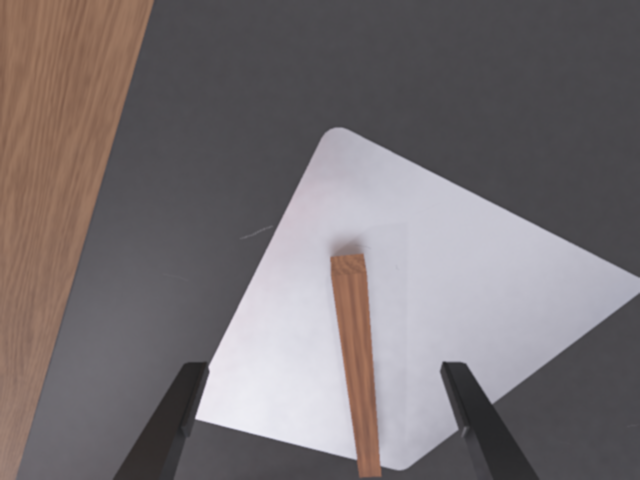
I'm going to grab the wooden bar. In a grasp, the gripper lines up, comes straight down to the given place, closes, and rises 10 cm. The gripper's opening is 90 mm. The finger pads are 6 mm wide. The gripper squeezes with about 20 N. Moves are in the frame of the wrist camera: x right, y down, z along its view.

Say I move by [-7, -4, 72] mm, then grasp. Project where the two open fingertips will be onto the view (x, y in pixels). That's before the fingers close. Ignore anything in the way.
[235, 315] and [385, 315]

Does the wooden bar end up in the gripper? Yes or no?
No
